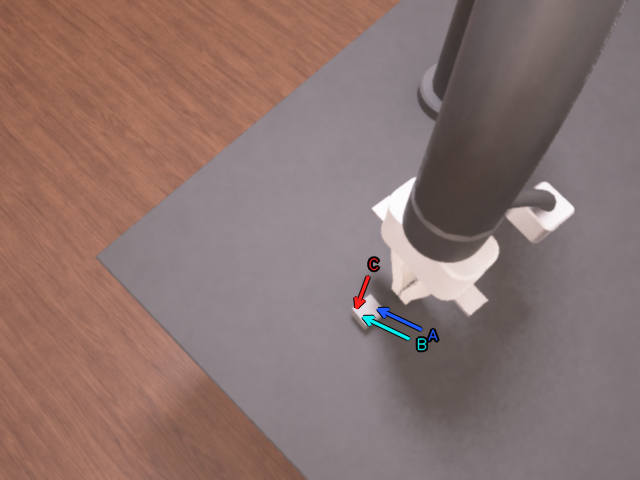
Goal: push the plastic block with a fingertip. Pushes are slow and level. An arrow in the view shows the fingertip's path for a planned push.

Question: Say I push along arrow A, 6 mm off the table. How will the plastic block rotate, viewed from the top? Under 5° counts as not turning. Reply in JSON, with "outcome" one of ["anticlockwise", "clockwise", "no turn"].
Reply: {"outcome": "anticlockwise"}

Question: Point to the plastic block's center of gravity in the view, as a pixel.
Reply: (367, 312)
